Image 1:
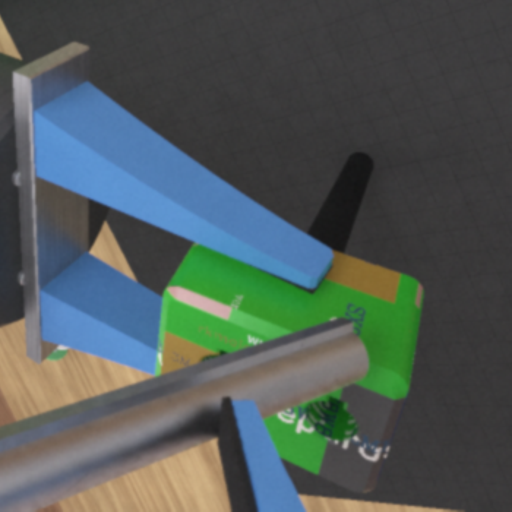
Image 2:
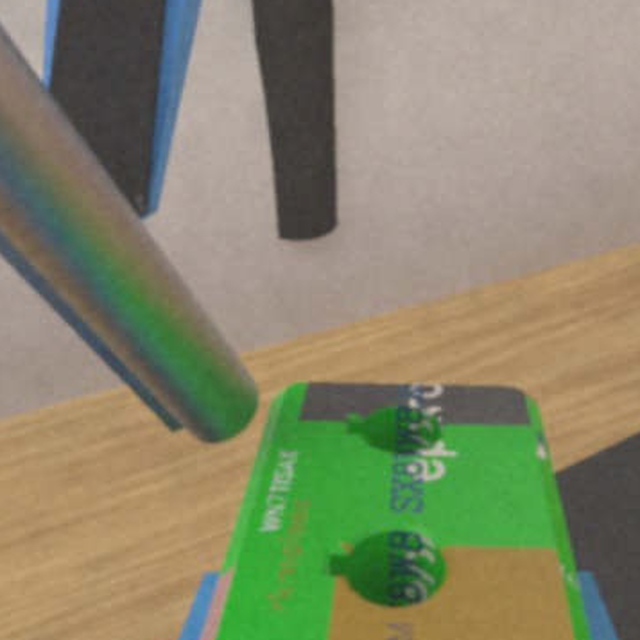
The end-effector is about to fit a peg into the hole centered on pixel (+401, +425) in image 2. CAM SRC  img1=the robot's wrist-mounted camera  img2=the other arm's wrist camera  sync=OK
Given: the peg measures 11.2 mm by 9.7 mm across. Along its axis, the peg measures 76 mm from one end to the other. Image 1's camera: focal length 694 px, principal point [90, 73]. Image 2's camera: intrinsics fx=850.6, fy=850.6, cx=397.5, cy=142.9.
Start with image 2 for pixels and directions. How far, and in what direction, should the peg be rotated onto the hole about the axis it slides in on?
16 degrees clockwise

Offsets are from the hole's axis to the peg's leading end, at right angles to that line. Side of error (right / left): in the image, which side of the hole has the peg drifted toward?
Left

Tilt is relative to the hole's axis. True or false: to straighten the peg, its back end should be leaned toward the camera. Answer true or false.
false

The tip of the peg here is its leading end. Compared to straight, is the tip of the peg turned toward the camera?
No

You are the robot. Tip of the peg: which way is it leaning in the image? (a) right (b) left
a
